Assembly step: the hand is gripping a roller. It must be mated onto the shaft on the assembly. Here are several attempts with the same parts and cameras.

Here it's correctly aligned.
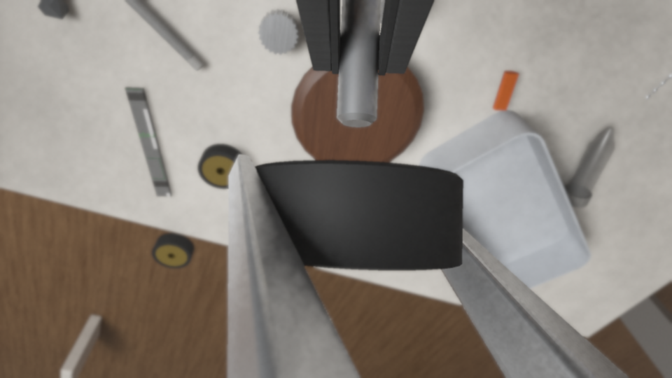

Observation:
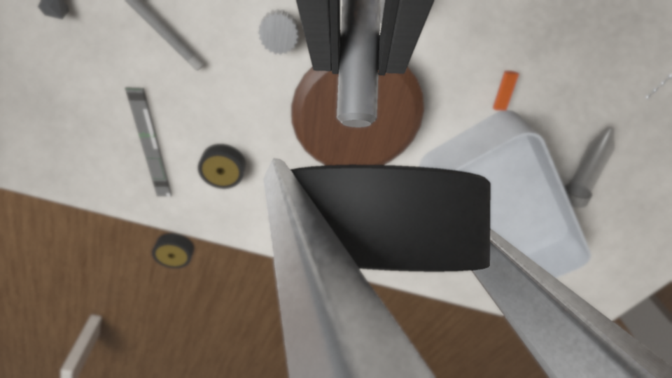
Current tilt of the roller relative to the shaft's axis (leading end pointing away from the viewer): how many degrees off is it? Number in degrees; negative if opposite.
0
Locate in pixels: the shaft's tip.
x=356, y=123
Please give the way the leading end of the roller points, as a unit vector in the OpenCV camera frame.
[0.04, -1.00, 0.08]

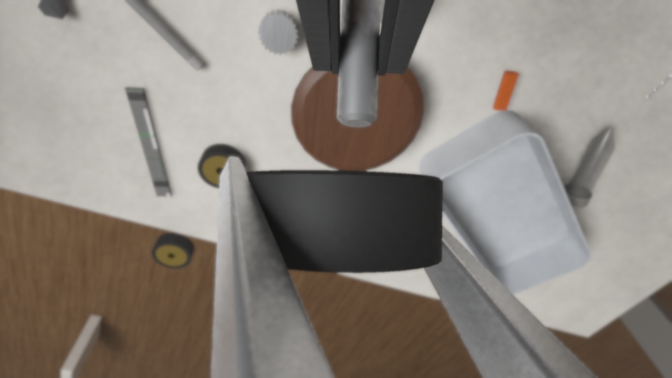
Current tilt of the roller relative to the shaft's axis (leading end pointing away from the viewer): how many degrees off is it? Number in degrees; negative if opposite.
-3
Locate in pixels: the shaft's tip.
x=356, y=123
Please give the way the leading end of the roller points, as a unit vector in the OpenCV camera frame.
[0.02, -1.00, 0.02]

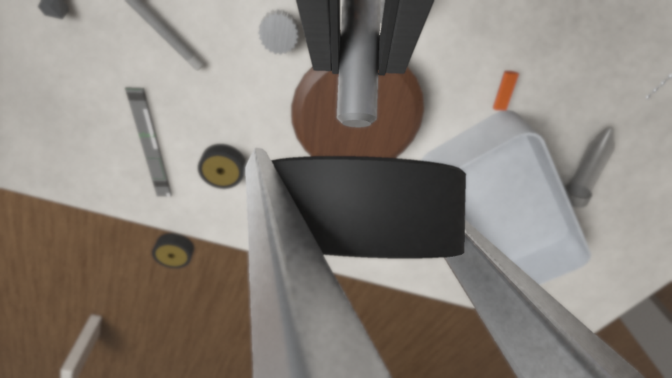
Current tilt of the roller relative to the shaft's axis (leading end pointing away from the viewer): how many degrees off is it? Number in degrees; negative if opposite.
-2
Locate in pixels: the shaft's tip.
x=356, y=123
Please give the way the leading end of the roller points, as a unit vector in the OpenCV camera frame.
[0.04, -1.00, 0.05]

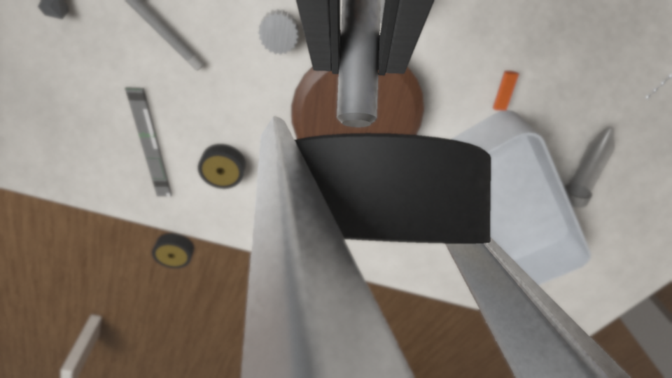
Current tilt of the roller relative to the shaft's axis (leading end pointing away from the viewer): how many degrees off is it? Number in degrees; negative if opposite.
0
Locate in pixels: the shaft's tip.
x=356, y=123
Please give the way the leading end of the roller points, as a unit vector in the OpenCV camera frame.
[0.04, -1.00, 0.08]

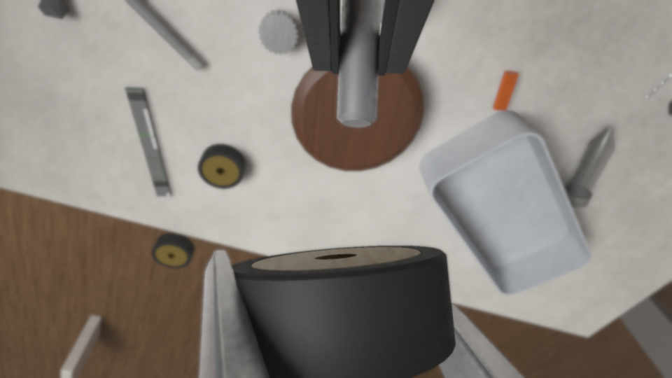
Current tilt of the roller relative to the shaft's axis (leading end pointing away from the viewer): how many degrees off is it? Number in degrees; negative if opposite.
0
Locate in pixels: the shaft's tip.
x=356, y=123
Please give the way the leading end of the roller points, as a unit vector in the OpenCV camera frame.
[-0.08, -0.99, 0.07]

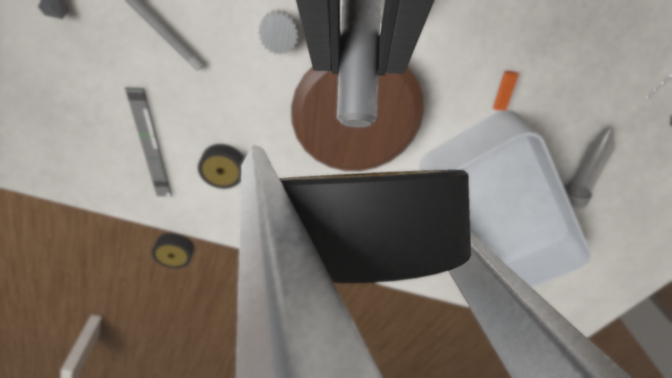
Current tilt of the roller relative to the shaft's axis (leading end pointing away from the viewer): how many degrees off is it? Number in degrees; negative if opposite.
-8
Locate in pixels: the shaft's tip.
x=356, y=123
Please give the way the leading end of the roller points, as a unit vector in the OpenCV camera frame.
[-0.05, -1.00, -0.06]

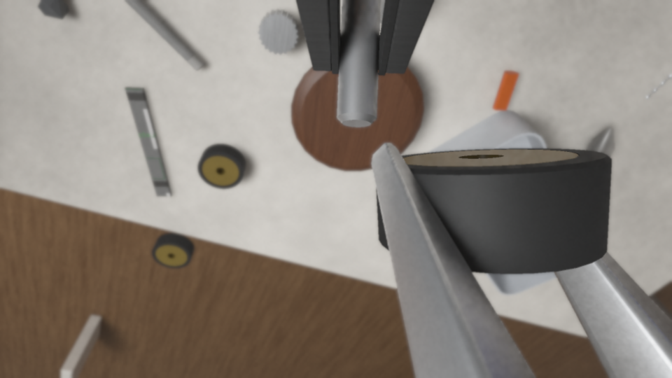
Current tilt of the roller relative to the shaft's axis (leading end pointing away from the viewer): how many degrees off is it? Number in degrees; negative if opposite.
-15
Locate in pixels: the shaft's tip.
x=356, y=123
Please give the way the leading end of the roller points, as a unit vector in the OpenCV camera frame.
[-0.07, -0.98, -0.16]
